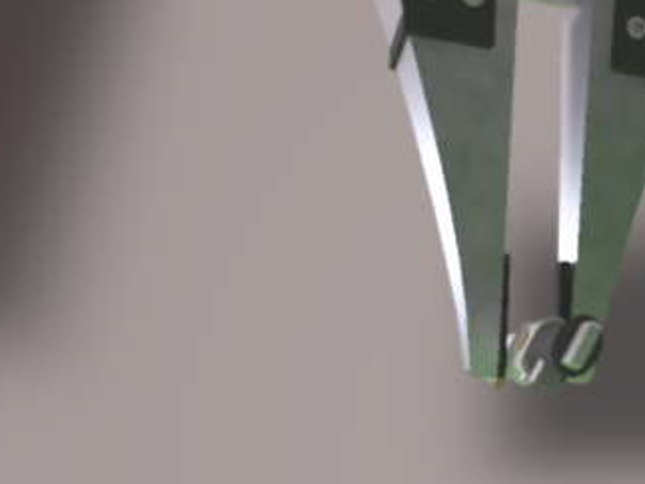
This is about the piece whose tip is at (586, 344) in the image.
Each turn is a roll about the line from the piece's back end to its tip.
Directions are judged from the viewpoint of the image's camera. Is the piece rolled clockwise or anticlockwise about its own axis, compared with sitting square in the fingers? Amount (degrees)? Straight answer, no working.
26.0° clockwise
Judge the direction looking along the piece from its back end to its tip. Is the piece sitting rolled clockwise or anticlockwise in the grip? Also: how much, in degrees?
26.0° anticlockwise
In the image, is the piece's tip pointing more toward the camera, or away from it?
toward
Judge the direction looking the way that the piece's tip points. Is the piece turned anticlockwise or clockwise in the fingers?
anticlockwise
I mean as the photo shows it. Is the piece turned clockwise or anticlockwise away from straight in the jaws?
clockwise
